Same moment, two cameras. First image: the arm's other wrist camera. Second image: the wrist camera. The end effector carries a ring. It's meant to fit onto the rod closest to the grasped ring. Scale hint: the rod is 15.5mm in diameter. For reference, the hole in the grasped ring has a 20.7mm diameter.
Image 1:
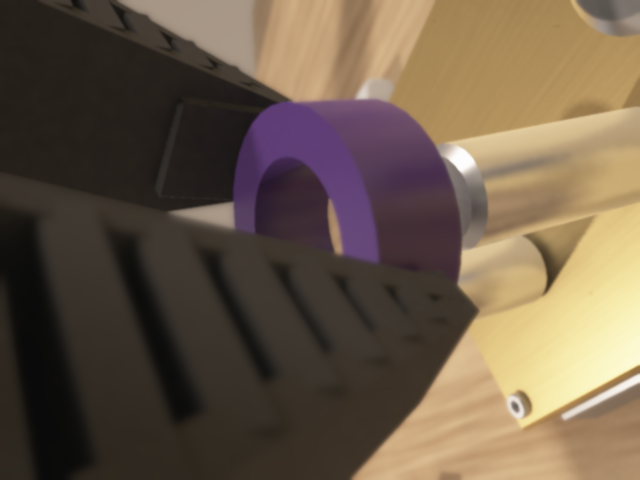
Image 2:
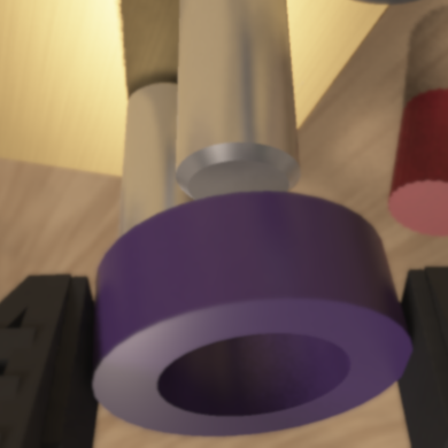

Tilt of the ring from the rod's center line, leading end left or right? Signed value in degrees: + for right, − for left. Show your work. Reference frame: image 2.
Leading end at (241, 278)
10 mm back along its center line: (251, 357)
If it were straight, that would be at (243, 363)
The difference has a component of 8.0 px right
At about 9.18 px/mm, that's 8.0 / 9.18 = 0.9 mm
Its rear end leans asin(0.9 / 10) = 5° that way, so its leading end points left
Final answer: -5
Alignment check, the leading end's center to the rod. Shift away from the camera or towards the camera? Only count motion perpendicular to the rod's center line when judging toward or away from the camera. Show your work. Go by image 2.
Image 2: leading end at (241, 278), rod at (238, 187)
Image 1: leading end at (371, 225), rod at (442, 199)
Let g be the gap along the axis, d the offset away from image 2's camera, and s the offset to the right in image 2
s ≈ 0.0 mm
In image 2 it looks 10.7 mm out along the axis: 0.87 g + 0.5 d = 10.7
In image 1 it looks 1.2 mm across the axis (down is positive): 0.74 d + 0.67 s = 1.2
Solving: g = 11.4 mm, d = 1.6 mm
Final answer: Towards
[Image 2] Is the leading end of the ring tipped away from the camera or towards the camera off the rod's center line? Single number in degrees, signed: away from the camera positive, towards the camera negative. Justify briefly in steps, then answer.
Leading end at (241, 278)
10 mm back along its center line: (251, 357)
If it were straight, that would be at (243, 363)
The difference has a component of 3.8 px towards the camera
At about 2.7 px/mm, that's 3.8 / 2.7 = 1.4 mm
Its rear end leans asin(1.4 / 10) = 8° that way, so its leading end points away from the camera
Final answer: 8
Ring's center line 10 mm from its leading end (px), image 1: (309, 236)
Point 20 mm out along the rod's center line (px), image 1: (315, 229)
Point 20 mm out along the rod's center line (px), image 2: (242, 346)
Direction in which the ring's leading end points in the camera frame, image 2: [-0.10, -0.77, 0.63]
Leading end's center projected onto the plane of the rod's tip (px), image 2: (238, 193)
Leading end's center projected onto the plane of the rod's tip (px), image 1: (440, 208)
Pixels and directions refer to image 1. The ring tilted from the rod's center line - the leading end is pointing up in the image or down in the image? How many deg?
Down, 3°
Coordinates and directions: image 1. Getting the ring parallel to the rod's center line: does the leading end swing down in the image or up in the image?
Up
